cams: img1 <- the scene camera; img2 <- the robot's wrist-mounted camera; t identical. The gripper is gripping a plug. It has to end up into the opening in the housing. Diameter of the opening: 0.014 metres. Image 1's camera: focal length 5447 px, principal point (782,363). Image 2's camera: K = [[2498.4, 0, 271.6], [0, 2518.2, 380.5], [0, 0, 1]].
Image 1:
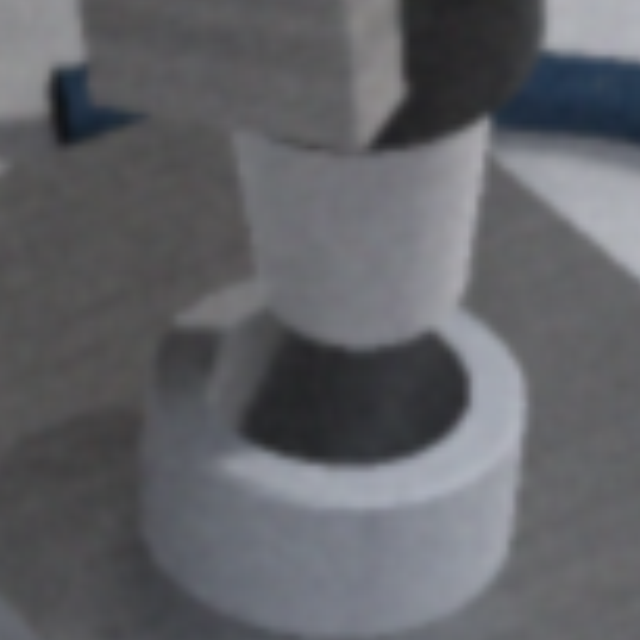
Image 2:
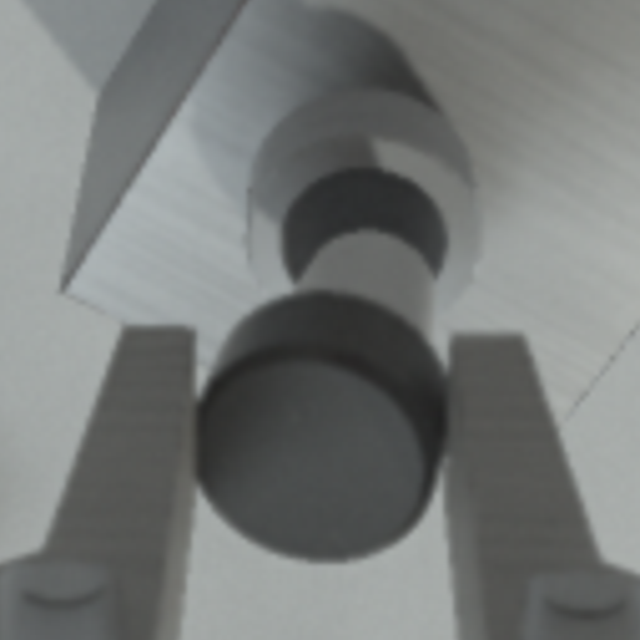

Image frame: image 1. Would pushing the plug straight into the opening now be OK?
No. Tilt the plug's rear end 4 deg right and 9 deg away from the camera, pivoting on its leading end. Shift the plug 1 mm left. Then push it straight in.

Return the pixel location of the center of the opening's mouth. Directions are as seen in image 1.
(337,381)

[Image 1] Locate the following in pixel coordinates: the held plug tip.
(362,271)

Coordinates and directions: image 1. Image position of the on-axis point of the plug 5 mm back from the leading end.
(361,203)

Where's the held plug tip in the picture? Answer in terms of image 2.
(371,291)

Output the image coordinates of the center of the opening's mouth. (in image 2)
(363,243)

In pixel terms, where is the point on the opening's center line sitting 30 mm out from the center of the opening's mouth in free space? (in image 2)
(366,437)

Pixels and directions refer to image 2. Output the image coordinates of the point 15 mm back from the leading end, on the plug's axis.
(338,382)

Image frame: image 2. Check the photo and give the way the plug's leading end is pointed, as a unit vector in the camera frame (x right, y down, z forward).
[0.20, -0.48, 0.85]

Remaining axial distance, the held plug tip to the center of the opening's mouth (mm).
7 mm

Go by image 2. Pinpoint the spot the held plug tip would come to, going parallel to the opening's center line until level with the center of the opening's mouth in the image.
(370,250)

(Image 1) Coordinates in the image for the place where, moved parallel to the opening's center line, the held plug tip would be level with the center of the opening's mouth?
(352,378)
